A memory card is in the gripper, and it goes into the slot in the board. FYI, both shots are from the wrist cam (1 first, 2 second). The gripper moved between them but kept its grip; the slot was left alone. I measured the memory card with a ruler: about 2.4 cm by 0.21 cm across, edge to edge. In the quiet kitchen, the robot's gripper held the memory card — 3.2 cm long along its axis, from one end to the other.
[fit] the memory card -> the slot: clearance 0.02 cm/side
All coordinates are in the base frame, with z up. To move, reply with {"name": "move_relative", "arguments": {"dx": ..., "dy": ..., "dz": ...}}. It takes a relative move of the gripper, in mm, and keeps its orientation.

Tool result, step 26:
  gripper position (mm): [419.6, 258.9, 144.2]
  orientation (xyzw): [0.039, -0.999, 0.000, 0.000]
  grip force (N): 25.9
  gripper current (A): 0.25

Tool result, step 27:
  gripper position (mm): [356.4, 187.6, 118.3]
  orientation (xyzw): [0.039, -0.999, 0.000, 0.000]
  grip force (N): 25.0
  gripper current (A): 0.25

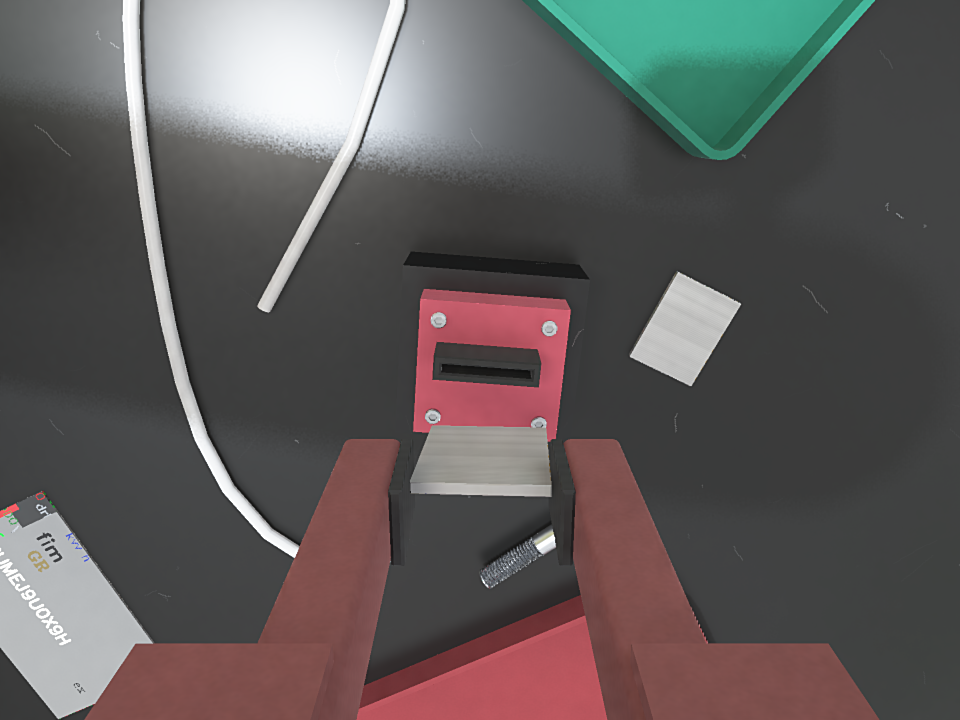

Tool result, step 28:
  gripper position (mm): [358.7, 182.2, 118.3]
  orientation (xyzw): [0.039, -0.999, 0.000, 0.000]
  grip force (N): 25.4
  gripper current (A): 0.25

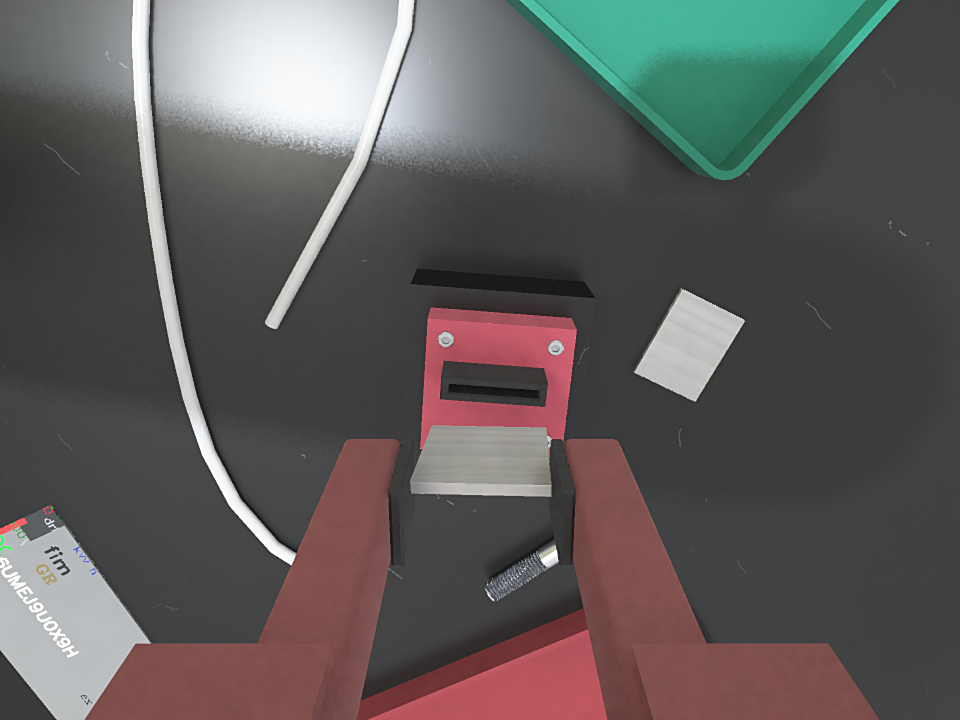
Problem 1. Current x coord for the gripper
358.7
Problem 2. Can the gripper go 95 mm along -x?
{"name": "move_relative", "arguments": {"dx": -95.0, "dy": 0.0, "dz": 0.0}}
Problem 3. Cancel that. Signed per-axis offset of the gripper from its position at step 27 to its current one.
[2.3, -5.4, 0.0]
